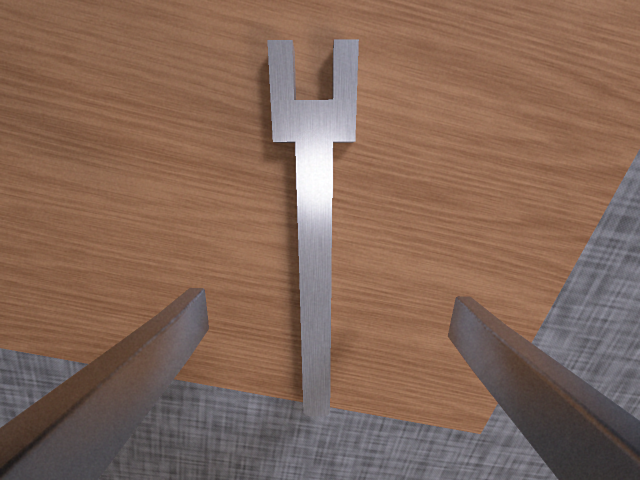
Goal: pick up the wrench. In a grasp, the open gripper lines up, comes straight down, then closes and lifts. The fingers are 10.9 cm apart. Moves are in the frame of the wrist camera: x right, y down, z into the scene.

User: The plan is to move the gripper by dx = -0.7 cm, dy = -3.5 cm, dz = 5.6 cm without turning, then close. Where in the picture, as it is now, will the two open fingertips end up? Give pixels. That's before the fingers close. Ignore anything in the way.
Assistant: (232, 233) and (397, 239)

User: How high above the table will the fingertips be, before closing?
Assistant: 0.3 cm

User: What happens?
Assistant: It's held firmly, and lifts cleanly.
